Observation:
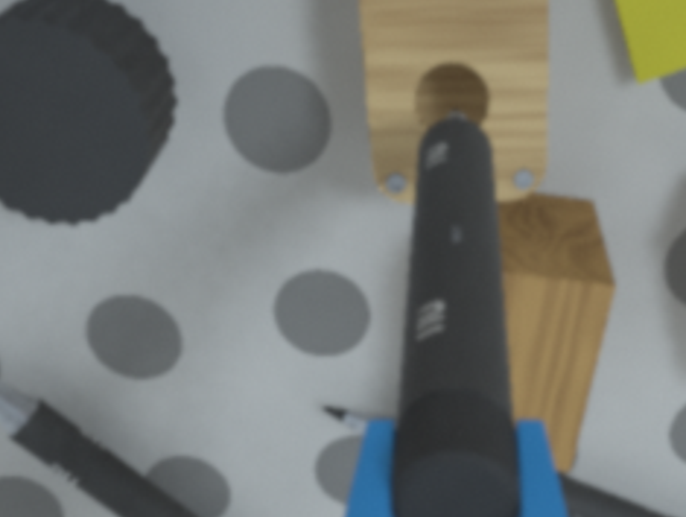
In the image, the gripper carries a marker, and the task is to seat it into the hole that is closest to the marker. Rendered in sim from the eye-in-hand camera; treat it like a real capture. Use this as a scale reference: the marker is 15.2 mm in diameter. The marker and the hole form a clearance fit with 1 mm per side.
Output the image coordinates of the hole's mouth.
(451, 101)
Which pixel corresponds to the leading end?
(455, 112)
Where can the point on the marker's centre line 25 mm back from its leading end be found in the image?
(455, 150)
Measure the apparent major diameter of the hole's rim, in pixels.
77
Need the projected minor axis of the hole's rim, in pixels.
76
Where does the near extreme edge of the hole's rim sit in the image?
(452, 62)
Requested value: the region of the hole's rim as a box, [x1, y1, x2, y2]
[413, 62, 489, 139]
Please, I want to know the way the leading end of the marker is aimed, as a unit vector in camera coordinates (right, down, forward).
[0.00, -0.59, 0.81]
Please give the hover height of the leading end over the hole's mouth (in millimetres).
6.2
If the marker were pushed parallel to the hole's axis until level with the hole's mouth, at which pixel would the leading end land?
(455, 103)
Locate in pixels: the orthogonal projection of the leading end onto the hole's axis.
(451, 110)
